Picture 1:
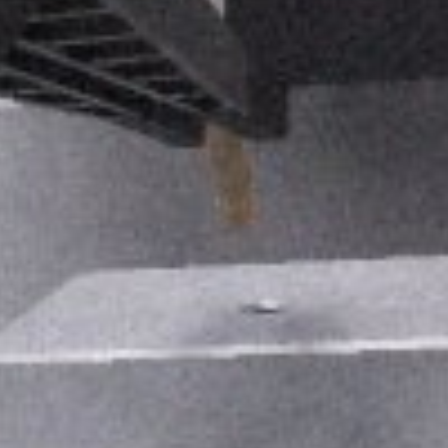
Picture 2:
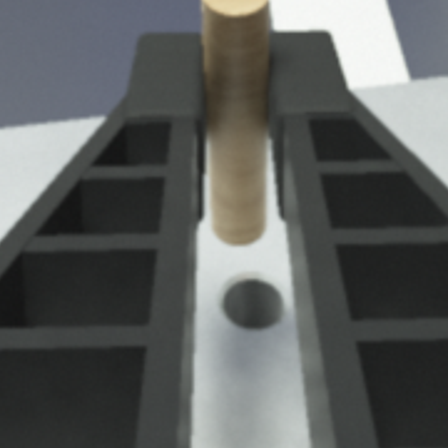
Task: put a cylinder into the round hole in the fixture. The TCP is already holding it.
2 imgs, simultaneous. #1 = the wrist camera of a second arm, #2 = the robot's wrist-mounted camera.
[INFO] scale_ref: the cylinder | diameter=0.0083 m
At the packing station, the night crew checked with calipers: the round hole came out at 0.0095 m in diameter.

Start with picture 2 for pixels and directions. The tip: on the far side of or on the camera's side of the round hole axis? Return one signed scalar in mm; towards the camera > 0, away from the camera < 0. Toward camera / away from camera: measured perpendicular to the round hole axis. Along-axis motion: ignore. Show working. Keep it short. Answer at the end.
Picture 2: tip at (238, 222), round hole at (253, 300)
Picture 1: tip at (239, 224), round hole at (264, 308)
Let g be the gap along the axis, d the offset away from picture 2's camera, and s the offset to the right in picture 2
s ≈ -2.8 mm
In picture 2 it looks 10.3 mm out along the axis: 0.65 g + 0.76 d + 0.01 s = 10.3
In picture 1 it looks 17.9 mm out along the axis: 0.97 g + 0.21 d - 0.11 s = 17.9
Solving: g = 18.6 mm, d = -2.4 mm
=> 2.4
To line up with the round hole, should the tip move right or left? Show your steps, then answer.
Tip at (238, 222), round hole at (253, 300)
Gap along the axis ≈ 18.5 mm
Pushed straight in, it lands at (234, 310)
Its miss has a component of 18.6 px left
Scale that way ≈ 6.58 px/mm
Offset = 18.6 / 6.58 = 2.8 mm
=> Right
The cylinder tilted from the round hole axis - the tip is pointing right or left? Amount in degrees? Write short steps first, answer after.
Tip at (238, 222)
30 mm back along its center line: (236, 75)
If it were straight, that would be at (247, 56)
The difference has a component of 9.1 px left
At about 7.71 px/mm, that's 9.1 / 7.71 = 1.2 mm
Its back end leans asin(1.2 / 30) = 2° that way, so its tip points right
=> Right, 2°
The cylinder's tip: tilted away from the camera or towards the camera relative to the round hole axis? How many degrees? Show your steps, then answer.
If it were straight, the cylinder would be seen about 44° from end-on
It's seen about 37° from end-on
Its back end leans 44 - 37 = 7° towards the camera, so its tip points away from the camera
=> Away, 7°
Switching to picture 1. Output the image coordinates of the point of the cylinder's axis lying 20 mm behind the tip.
(222, 132)
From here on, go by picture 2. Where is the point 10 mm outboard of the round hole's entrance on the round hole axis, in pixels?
(256, 253)
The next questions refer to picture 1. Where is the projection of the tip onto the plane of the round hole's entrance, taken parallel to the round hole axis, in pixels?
(247, 310)
